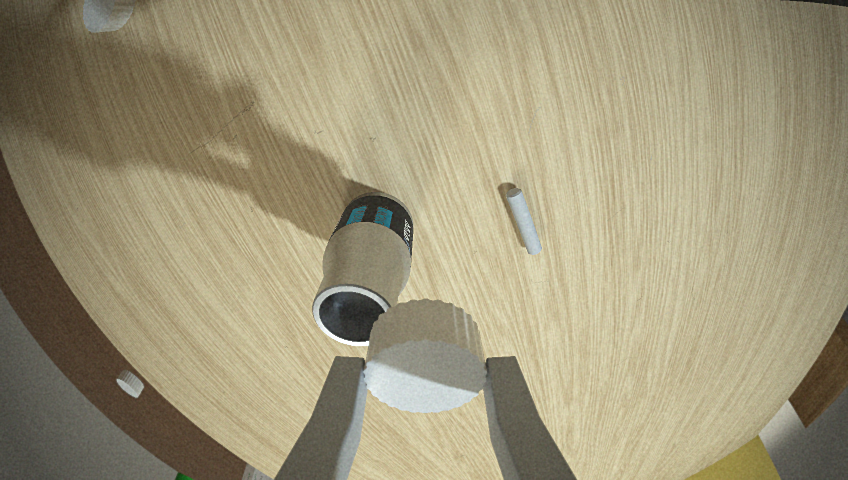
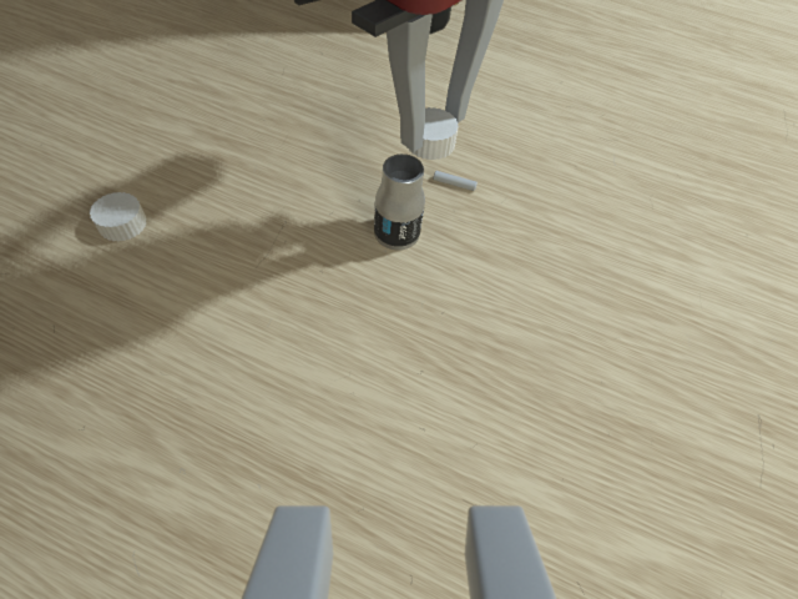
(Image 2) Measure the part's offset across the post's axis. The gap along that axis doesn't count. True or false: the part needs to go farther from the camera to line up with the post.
False
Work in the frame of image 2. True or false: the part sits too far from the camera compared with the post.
True
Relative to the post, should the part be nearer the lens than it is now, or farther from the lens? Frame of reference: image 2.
Nearer
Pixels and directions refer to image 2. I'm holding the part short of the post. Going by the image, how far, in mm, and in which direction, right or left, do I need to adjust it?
14.0 mm, left
